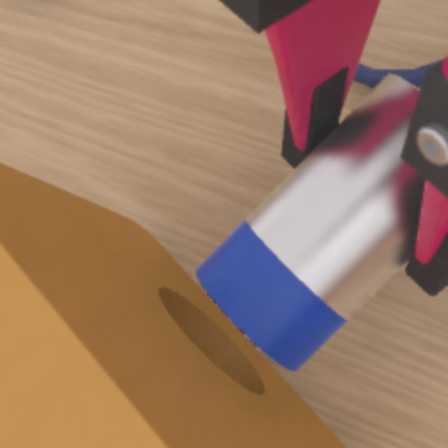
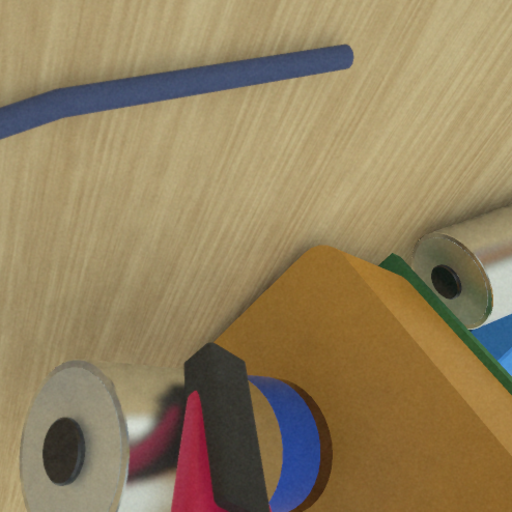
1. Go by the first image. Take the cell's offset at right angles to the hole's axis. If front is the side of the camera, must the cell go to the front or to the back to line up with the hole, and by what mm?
To the back, 1.3 mm.
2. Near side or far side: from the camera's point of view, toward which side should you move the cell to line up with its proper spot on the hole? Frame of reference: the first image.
Far side
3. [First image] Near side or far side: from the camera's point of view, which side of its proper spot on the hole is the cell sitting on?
Near side
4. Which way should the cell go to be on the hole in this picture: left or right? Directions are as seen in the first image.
left
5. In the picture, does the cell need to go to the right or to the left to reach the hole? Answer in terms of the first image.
It needs to go to the left.
